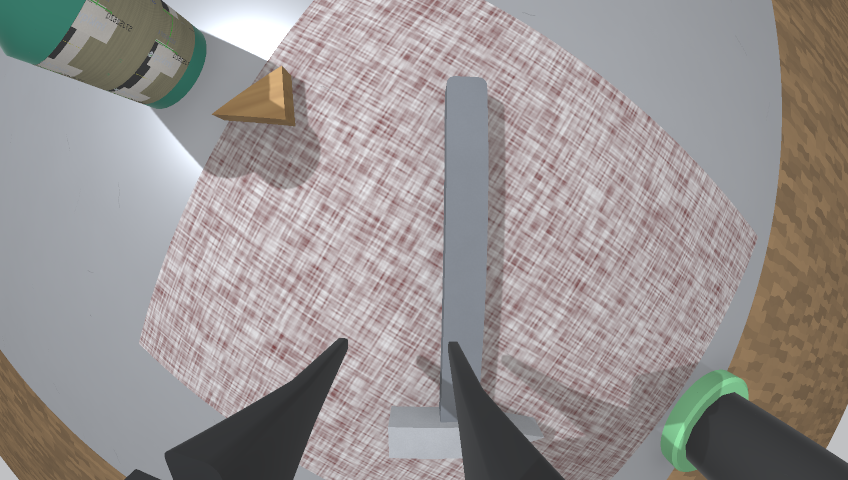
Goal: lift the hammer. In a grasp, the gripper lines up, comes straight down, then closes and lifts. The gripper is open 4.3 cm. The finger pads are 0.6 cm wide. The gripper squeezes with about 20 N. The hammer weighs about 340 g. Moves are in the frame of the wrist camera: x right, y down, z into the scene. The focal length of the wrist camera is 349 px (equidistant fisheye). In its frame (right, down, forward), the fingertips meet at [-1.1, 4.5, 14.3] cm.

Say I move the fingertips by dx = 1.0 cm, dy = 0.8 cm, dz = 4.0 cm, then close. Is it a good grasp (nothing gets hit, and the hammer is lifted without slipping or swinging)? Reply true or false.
false
